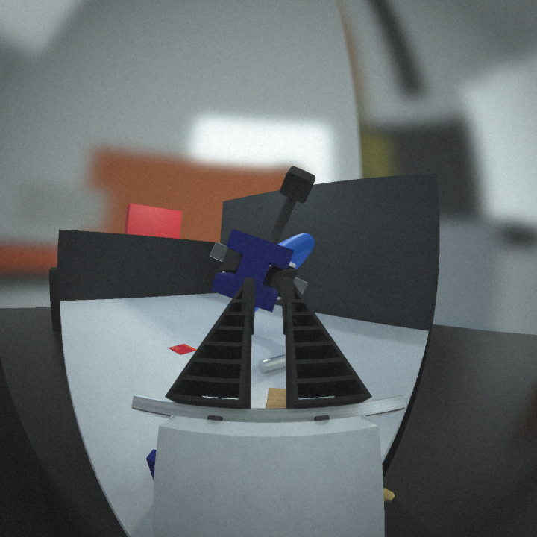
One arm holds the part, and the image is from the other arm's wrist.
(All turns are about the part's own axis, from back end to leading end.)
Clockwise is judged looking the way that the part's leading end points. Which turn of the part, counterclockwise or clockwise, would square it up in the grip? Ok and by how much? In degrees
counterclockwise, 5.0°
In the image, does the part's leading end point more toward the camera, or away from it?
toward
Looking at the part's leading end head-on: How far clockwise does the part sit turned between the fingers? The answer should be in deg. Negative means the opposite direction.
-5.0
